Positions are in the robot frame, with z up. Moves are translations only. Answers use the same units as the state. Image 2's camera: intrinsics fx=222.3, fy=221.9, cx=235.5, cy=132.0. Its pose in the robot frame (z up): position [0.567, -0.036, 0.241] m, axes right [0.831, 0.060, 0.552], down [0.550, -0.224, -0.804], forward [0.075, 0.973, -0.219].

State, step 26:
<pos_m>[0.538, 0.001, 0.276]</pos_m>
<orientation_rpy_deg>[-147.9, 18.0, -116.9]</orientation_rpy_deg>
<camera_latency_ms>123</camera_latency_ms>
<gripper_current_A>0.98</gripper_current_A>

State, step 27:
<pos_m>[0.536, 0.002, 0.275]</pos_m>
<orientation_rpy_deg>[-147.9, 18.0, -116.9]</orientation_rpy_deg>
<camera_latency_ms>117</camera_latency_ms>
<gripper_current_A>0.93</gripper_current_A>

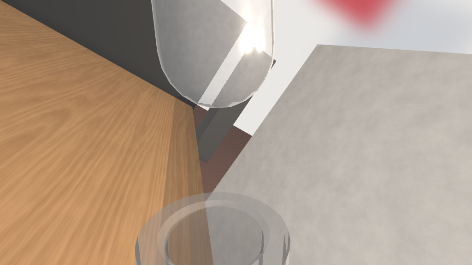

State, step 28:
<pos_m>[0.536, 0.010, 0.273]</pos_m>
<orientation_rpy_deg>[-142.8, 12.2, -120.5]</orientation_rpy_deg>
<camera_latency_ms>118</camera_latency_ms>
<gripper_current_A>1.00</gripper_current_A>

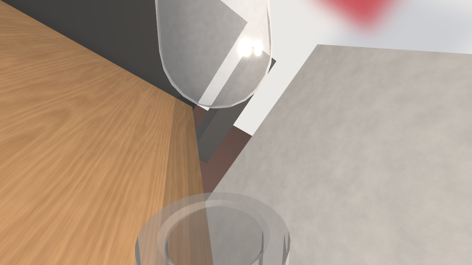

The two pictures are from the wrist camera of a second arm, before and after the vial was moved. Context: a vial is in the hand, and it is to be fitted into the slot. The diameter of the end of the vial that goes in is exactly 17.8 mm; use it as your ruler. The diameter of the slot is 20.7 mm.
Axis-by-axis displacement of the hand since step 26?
[-0.002, 0.009, -0.003]
